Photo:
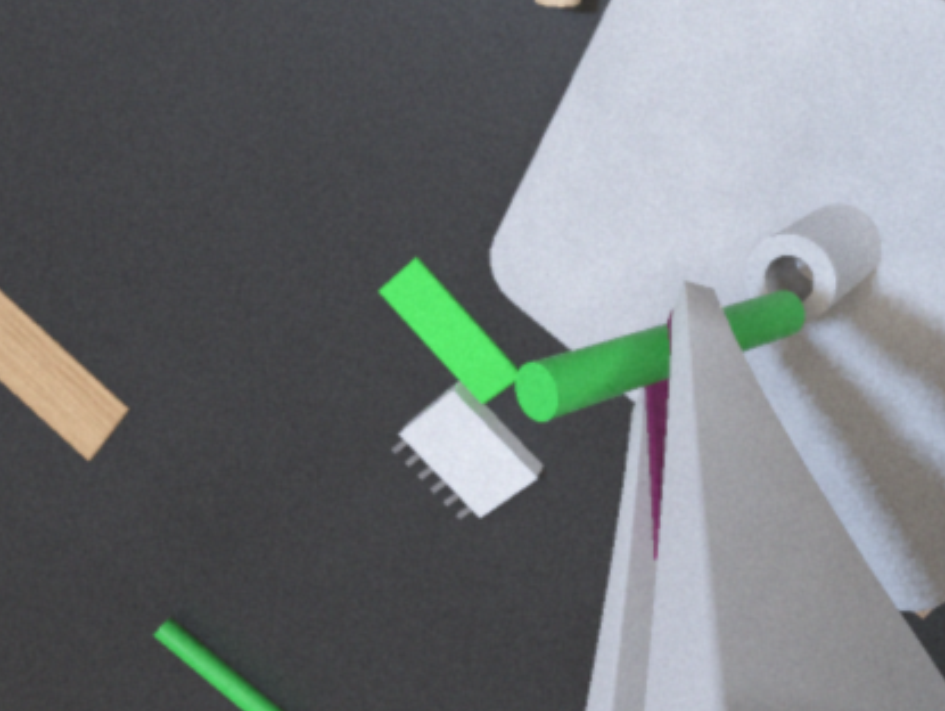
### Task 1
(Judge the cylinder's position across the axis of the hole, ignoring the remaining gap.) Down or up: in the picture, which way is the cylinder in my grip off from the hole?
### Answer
down

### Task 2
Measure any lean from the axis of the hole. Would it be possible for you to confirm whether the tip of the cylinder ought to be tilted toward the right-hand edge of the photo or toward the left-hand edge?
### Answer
It ought to be tilted toward the left-hand edge.

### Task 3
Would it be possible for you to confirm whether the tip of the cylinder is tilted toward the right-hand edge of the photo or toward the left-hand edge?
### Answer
It is tilted toward the right-hand edge.

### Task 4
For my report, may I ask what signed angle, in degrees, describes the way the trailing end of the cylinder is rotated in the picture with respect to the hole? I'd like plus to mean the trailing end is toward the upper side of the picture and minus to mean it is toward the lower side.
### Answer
+2.9°

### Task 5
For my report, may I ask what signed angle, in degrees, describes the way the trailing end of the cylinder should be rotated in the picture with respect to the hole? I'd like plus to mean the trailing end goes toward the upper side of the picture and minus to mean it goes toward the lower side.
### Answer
-2.9°

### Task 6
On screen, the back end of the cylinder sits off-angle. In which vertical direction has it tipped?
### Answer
Up

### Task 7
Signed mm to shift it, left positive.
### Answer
2.2 mm

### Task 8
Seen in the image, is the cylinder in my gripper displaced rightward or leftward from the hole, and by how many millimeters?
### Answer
Rightward, 2.2 mm
